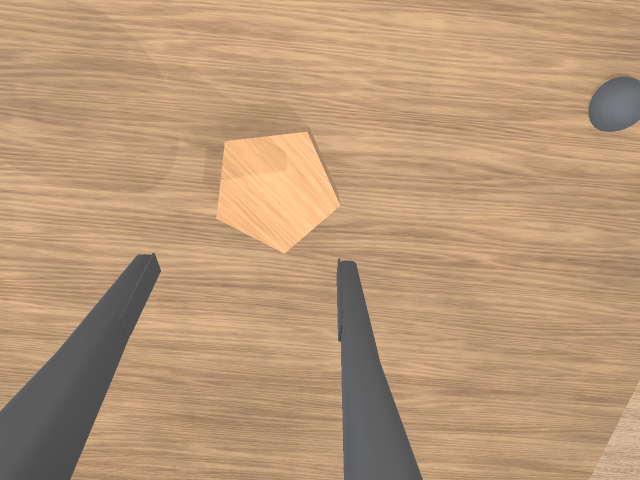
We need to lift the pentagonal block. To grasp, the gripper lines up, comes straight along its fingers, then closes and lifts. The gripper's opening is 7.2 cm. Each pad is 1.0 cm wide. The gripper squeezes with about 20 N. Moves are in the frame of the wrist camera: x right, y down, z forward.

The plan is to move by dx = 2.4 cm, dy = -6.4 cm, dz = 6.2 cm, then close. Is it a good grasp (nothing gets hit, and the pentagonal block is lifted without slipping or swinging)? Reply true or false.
false

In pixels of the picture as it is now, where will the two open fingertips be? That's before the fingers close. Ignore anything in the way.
(247, 143) and (373, 147)

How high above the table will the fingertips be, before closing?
1.9 cm

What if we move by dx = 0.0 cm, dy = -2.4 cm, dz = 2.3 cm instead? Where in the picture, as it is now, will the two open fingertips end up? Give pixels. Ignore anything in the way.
(180, 206) and (334, 211)

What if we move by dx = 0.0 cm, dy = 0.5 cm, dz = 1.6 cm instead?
(174, 270) and (335, 275)

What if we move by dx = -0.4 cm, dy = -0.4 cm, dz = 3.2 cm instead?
(179, 248) and (326, 253)

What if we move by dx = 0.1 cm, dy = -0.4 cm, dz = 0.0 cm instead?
(160, 250) and (339, 256)
